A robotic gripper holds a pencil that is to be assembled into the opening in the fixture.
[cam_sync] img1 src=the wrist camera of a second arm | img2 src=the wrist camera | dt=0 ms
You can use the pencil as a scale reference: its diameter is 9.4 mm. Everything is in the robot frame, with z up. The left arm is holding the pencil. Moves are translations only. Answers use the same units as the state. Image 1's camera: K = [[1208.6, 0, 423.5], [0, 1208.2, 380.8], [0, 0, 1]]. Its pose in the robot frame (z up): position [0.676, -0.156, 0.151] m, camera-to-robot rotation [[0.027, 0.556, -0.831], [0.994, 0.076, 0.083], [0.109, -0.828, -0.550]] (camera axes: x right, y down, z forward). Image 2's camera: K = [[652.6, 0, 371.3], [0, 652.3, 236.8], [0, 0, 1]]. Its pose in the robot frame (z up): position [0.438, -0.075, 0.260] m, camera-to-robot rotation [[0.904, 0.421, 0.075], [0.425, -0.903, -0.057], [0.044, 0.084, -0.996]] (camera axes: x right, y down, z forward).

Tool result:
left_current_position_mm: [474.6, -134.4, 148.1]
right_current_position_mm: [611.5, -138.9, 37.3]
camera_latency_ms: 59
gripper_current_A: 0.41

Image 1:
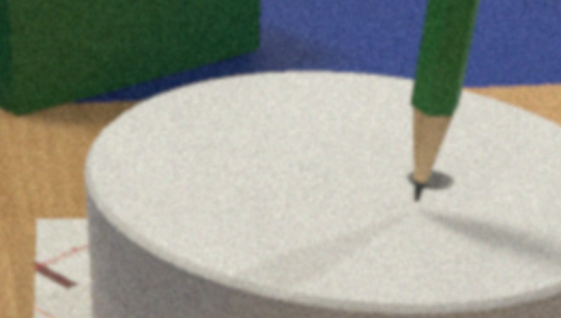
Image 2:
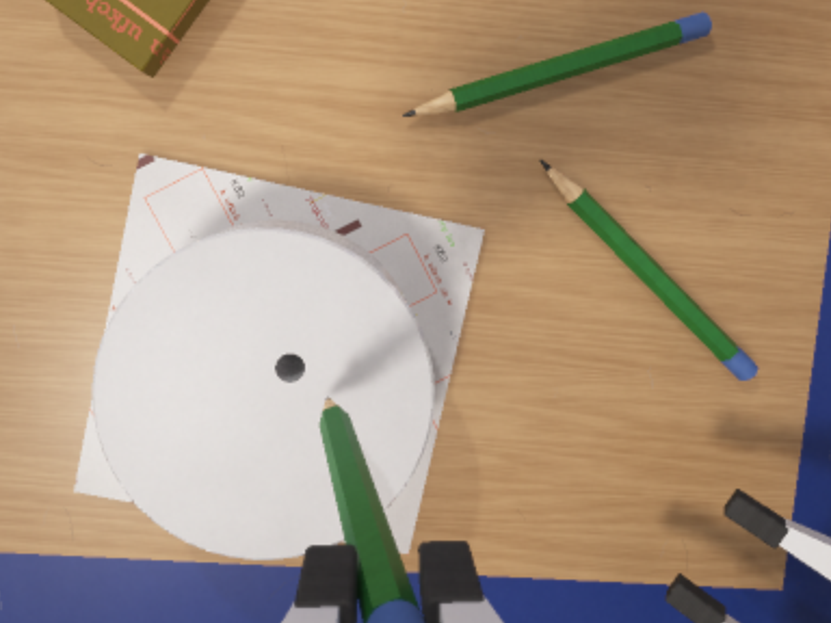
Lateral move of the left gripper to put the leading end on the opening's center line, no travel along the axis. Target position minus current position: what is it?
[-15.1, 3.4, 0.0]
